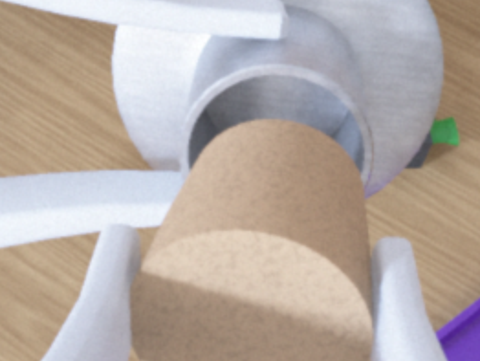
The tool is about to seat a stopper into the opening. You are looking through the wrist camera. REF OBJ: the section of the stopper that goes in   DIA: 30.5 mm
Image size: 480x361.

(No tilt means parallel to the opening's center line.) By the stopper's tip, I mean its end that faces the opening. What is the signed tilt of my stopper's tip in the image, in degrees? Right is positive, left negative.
6.4°

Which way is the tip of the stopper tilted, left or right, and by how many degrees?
Right, 6.4 degrees

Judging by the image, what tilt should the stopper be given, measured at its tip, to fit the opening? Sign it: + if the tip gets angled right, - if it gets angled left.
-6.4°

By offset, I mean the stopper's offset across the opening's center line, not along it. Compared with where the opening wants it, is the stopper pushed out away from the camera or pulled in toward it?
Pulled in

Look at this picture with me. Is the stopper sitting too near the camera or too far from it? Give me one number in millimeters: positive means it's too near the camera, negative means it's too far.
+3 mm

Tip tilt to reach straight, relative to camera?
4.9° away from the camera.
